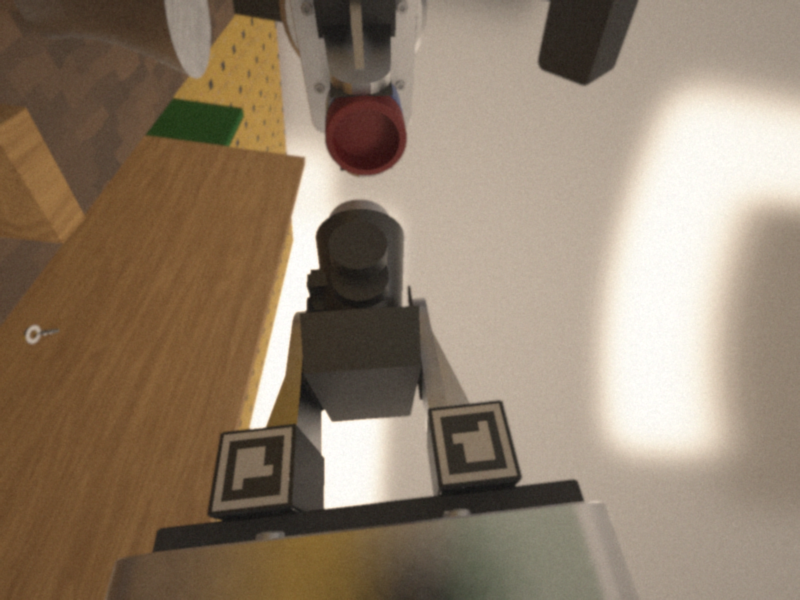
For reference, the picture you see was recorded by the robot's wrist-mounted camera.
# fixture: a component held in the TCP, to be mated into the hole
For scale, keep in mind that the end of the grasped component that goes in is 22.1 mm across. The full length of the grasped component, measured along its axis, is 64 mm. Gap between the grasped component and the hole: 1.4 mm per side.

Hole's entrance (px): (366, 141)
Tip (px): (359, 220)
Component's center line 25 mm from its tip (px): (362, 279)
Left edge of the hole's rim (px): (332, 143)
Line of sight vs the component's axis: 49 degrees
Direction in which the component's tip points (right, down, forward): [-0.09, -0.87, 0.49]
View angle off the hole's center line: 33 degrees
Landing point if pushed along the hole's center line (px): (356, 171)
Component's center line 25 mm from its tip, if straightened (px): (362, 274)
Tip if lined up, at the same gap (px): (370, 191)
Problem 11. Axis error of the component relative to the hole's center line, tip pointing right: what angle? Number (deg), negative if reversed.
0
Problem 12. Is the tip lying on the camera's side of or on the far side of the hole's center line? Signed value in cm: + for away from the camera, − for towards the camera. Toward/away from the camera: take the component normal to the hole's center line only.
1.27
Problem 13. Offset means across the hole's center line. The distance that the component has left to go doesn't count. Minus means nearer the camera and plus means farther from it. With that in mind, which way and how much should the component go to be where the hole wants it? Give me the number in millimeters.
-12.7 mm
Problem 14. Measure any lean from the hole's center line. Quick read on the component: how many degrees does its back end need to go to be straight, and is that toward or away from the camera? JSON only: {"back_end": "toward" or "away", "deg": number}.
{"back_end": "toward", "deg": 6}
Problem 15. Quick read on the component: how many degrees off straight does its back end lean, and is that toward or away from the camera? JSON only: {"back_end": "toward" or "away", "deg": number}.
{"back_end": "away", "deg": 6}
